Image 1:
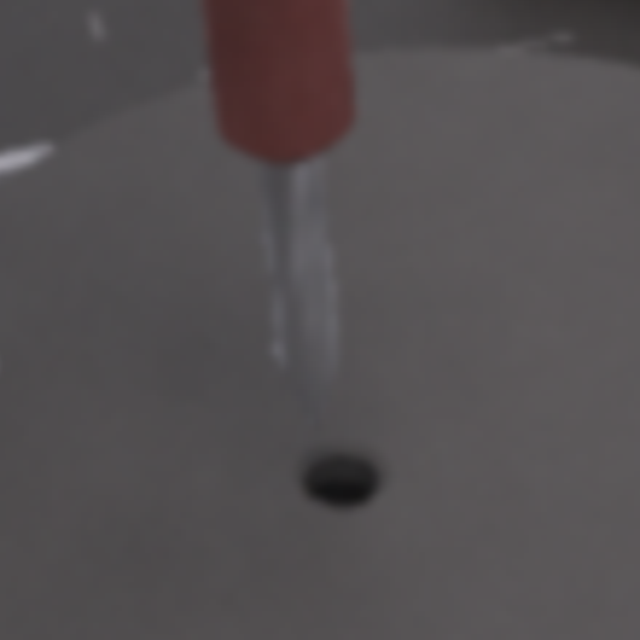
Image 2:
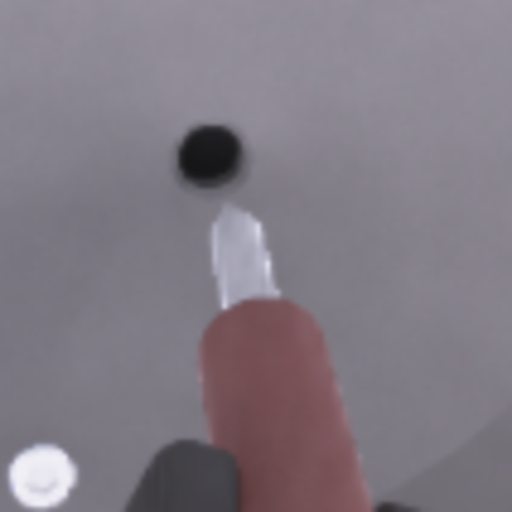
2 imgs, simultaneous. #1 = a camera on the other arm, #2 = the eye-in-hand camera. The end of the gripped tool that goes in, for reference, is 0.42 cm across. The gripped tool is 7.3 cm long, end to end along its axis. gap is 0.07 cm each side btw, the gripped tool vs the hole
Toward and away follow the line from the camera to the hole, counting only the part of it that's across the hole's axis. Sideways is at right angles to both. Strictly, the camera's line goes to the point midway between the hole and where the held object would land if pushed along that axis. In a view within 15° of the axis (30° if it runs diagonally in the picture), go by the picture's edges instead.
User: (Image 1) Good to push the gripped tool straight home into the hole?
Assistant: Not yet. Swing the gripped tool's tail end 4.8° right, pivoting on its tip. Shift the gripped tool 2 mm right and 1 mm to the far side. Then slide it straight in.
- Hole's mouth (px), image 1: (342, 474)
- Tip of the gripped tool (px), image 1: (315, 426)
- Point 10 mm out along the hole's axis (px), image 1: (345, 369)
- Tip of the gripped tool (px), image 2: (229, 205)
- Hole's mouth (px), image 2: (211, 159)
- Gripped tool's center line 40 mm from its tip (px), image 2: (285, 464)
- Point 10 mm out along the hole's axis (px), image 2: (227, 197)
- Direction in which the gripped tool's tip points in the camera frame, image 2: [-0.12, -0.20, 0.97]
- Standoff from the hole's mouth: 6 mm
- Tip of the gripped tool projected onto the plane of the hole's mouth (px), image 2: (220, 183)
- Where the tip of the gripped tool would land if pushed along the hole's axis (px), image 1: (314, 484)
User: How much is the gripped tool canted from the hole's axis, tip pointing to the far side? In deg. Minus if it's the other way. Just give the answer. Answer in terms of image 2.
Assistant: -3.2
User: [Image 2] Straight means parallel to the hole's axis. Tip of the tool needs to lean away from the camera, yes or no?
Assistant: Yes
